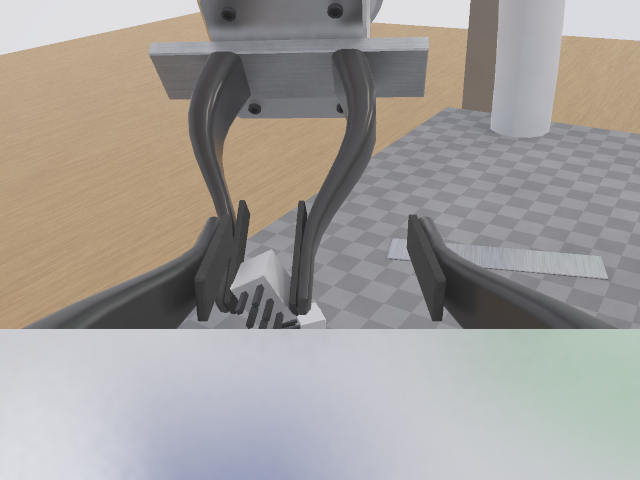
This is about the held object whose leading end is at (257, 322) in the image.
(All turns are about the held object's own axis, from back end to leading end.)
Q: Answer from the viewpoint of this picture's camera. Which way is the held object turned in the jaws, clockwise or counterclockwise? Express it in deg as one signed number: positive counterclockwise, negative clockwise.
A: 27
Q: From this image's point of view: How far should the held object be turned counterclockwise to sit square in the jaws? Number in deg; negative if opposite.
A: -27
